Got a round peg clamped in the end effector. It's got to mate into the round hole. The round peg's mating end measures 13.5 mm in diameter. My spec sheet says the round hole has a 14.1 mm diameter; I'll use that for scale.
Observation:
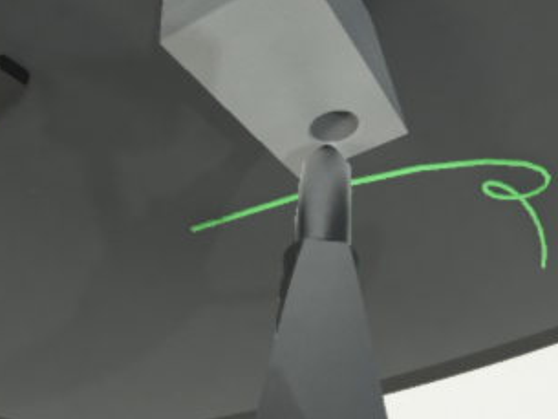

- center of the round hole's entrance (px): (335, 128)
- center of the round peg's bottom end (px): (327, 152)
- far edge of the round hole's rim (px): (337, 143)
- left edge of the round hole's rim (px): (310, 134)
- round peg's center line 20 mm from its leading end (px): (324, 202)
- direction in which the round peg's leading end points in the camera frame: [-0.02, -0.70, 0.72]

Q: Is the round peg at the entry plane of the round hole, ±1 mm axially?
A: no
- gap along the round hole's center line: 7.1 mm
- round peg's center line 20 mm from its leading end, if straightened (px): (340, 213)
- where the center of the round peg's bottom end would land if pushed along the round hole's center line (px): (323, 132)

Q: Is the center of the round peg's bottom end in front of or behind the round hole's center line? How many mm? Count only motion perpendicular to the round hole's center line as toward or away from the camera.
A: 0.6 mm behind

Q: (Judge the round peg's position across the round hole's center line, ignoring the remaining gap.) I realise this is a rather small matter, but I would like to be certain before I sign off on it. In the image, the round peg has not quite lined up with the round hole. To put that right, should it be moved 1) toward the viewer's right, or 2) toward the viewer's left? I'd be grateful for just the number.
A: 1

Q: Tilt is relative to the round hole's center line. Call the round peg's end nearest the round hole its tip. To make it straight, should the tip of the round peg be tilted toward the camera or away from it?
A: The tip should be tilted 16° toward the camera.

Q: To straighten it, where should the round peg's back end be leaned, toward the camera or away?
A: It should be leaned away from the camera.
